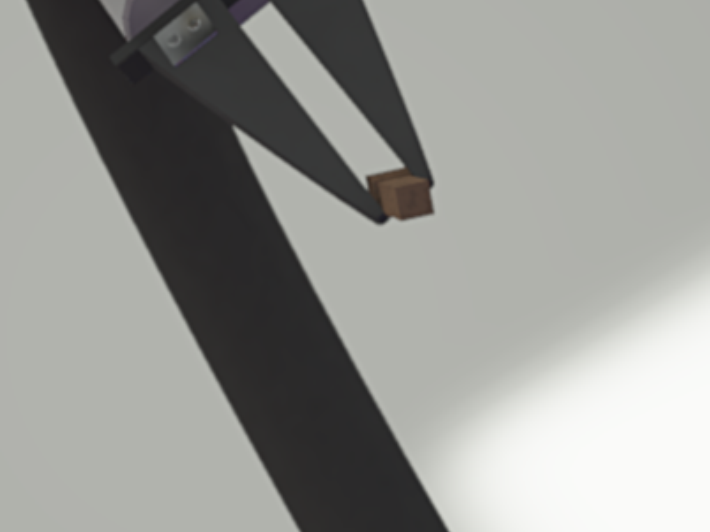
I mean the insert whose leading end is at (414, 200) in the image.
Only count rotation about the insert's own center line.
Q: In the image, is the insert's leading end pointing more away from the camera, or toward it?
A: Toward

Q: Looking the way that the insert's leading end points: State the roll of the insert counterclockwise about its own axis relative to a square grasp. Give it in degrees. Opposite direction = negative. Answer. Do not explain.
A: 25.6
